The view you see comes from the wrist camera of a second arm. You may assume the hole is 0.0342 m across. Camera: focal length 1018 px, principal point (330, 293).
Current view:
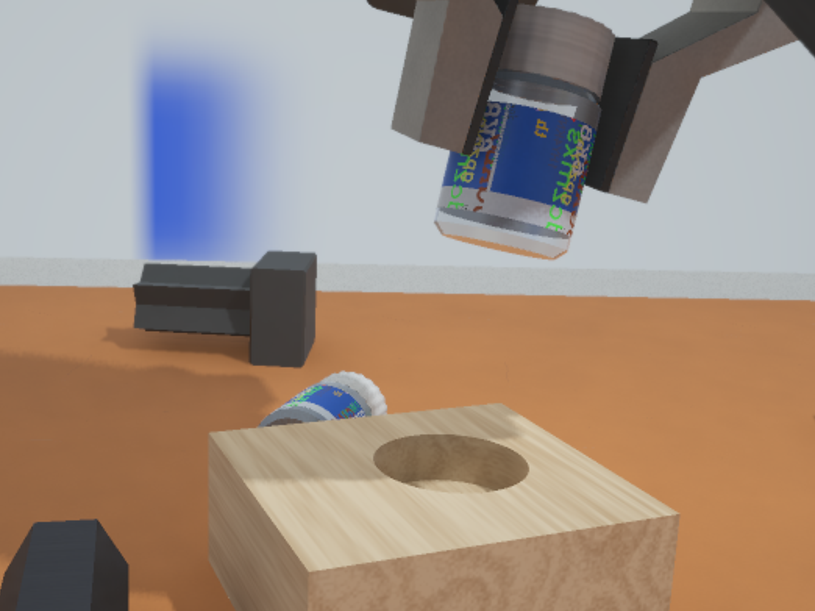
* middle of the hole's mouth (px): (450, 461)
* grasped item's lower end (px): (497, 247)
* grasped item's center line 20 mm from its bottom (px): (521, 145)
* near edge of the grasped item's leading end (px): (501, 244)
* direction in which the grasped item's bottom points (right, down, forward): [-0.23, 0.97, 0.02]
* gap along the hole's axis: 51 mm
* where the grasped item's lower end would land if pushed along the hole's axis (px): (481, 495)
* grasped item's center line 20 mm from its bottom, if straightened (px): (504, 141)
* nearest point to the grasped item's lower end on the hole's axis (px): (463, 231)
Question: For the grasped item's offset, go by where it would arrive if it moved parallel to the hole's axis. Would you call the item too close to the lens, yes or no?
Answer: Yes
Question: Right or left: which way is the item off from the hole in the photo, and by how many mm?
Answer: Right, 7 mm
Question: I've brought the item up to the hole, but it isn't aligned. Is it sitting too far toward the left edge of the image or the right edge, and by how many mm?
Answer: The right edge, 7 mm
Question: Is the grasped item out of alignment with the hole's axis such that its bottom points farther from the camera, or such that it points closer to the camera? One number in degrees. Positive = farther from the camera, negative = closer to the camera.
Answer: -13
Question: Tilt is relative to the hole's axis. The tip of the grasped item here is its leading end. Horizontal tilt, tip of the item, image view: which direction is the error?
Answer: Left
